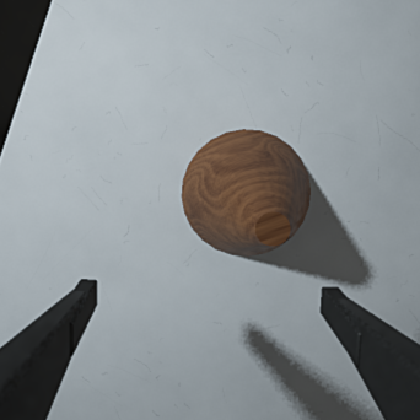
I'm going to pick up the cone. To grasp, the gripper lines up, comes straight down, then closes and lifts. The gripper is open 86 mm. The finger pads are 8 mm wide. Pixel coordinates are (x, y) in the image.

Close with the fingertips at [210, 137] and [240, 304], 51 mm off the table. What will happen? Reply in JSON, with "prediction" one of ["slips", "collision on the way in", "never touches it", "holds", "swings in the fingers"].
{"prediction": "slips"}
